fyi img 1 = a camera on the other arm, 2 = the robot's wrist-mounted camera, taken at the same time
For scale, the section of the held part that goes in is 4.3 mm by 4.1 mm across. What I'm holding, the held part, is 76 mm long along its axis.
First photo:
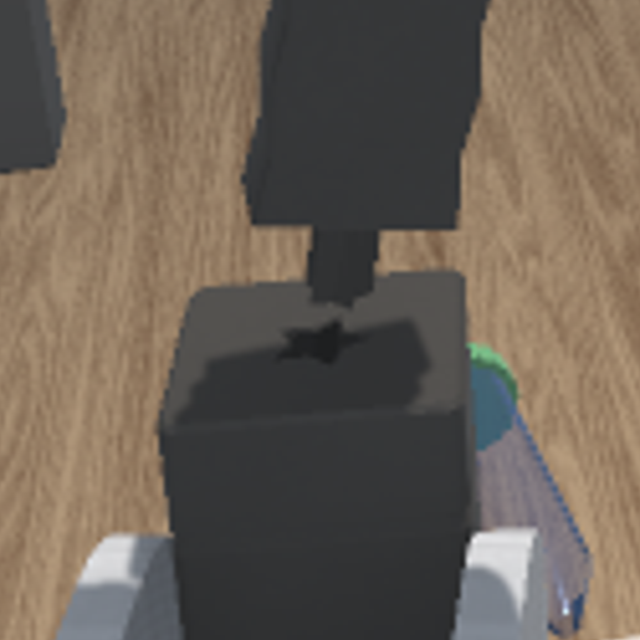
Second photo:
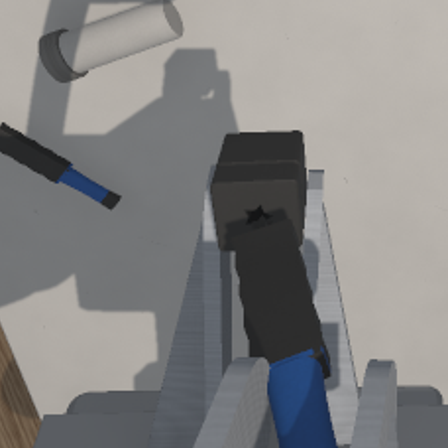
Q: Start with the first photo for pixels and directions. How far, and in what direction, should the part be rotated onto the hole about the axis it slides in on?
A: 11 degrees clockwise
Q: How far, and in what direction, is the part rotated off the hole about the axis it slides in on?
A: 11 degrees counterclockwise
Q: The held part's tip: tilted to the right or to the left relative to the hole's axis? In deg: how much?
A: Left, 12°
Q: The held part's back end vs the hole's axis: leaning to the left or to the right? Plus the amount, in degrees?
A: Right, 12°
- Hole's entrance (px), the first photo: [319, 341]
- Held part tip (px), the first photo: [336, 293]
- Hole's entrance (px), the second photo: [257, 217]
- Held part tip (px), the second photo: [262, 223]
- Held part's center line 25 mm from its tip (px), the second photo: [277, 297]
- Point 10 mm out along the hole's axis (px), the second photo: [252, 244]
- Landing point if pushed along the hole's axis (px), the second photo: [263, 215]
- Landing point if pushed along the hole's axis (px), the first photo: [340, 337]
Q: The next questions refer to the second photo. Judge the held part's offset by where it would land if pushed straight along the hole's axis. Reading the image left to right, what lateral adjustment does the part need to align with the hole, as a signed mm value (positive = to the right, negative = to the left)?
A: -1.2 mm
